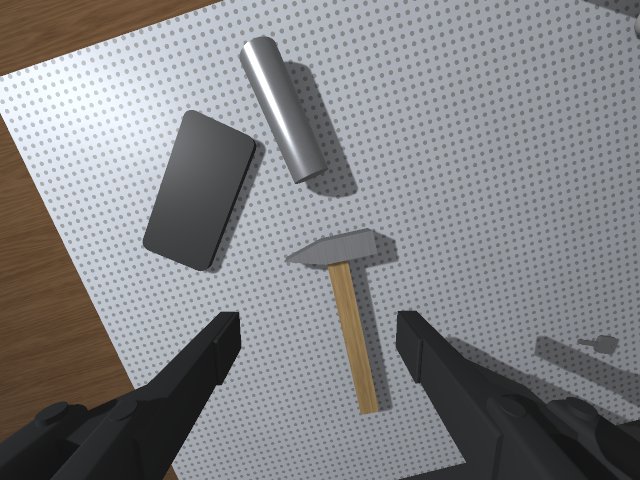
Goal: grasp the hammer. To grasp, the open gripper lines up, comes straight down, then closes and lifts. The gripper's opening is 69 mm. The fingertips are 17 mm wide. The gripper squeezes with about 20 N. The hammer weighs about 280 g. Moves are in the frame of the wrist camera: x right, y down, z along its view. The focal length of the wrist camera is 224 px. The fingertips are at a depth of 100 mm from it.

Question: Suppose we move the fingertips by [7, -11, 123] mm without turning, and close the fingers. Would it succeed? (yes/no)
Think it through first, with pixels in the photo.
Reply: Open fingertips: [292, 268] and [361, 268]
Their height above the table: 7 mm
Way in: clear.
The fingers overlap it by 15 mm from their tips.
Width at the pads: 19 mm
Once gripped, the pads press on it head-on.
Weight: about 280 g
Center of mass: [339, 259], 10 mm horizontally from the middle of where it's gripped
The pads can hold that.
Answer: yes

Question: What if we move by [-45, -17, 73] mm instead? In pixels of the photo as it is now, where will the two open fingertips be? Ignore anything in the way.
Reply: [215, 270] and [305, 269]

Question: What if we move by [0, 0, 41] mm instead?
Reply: [263, 303] and [374, 303]

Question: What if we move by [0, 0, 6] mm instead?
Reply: [245, 324] and [391, 323]

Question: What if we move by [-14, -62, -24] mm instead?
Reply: [171, 174] and [377, 173]

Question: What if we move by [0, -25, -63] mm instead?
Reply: [103, 333] and [526, 330]

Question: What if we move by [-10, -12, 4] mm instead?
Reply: [222, 299] and [372, 298]

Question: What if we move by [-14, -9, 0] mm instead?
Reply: [208, 309] and [364, 308]

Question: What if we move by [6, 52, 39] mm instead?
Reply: [273, 389] and [385, 388]
